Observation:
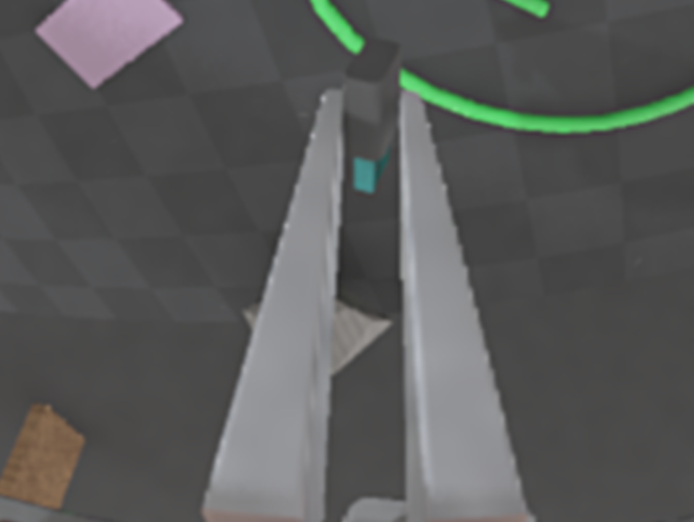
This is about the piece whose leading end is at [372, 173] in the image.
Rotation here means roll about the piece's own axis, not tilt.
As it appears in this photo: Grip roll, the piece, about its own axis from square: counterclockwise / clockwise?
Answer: Clockwise
